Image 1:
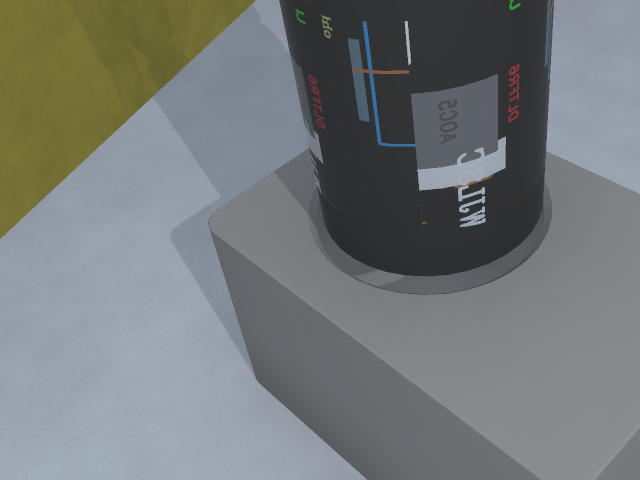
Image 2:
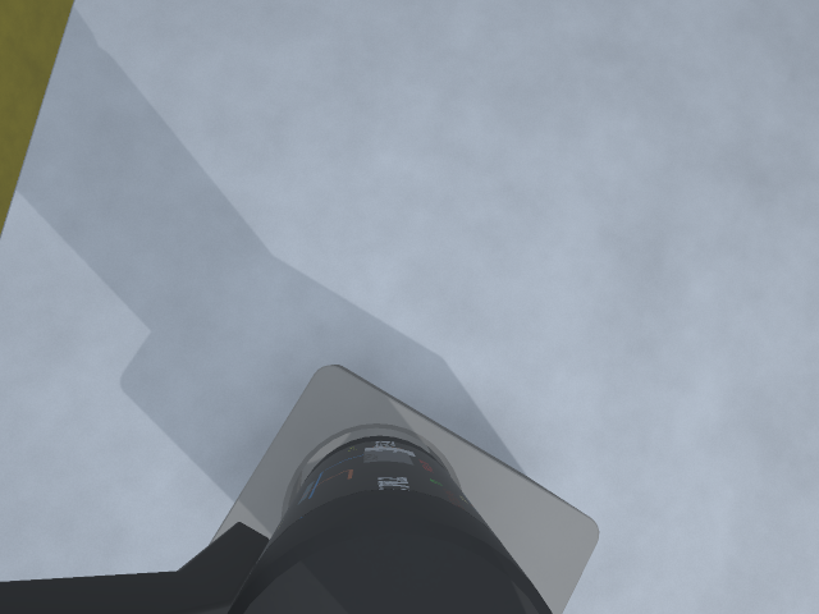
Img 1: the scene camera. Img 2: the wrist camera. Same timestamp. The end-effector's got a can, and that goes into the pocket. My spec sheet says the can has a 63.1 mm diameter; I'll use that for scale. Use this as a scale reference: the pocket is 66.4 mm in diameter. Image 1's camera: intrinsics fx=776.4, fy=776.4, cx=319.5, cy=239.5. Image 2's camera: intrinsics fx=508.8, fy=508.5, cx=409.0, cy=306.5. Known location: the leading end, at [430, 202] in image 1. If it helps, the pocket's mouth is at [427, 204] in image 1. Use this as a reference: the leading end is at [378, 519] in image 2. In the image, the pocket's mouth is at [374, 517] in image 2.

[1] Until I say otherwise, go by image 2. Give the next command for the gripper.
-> It's lined up and straight, so slide it straight in.
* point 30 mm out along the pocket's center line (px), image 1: [424, 120]
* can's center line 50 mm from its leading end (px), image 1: [418, 50]
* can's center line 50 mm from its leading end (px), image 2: [381, 571]
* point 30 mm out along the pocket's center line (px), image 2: [379, 545]
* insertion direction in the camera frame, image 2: [-0.11, 0.11, 0.99]
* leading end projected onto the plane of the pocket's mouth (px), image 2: [377, 518]
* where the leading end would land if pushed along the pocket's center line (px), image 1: [430, 206]
